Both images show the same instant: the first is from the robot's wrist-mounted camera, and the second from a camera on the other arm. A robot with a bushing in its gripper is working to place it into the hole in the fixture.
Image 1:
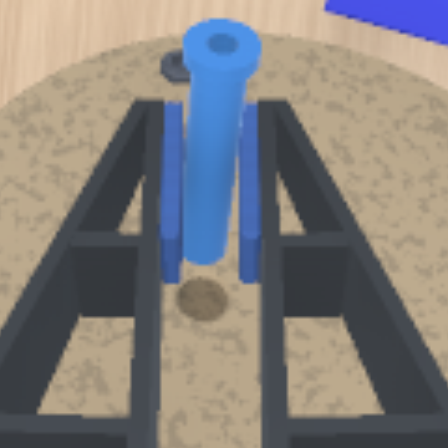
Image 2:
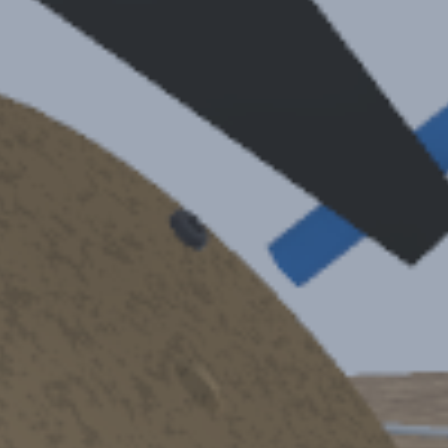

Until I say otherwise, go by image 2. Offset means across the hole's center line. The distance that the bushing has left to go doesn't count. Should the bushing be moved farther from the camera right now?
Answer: No
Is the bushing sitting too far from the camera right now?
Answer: Yes
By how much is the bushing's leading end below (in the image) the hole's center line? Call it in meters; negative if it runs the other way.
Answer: -0.004
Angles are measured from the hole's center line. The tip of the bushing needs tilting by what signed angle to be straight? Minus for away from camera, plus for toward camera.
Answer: -6.7°
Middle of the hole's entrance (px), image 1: (203, 296)
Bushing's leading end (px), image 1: (202, 245)
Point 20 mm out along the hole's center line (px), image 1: (226, 214)
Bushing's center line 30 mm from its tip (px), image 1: (219, 69)
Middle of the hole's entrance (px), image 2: (200, 385)
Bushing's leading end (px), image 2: (284, 266)
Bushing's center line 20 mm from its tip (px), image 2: (421, 159)
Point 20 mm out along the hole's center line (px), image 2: (322, 279)
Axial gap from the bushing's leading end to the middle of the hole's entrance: 0.017 m
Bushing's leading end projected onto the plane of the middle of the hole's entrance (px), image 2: (181, 357)
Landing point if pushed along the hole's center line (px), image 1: (183, 314)
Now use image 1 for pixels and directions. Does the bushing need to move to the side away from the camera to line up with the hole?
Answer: Yes
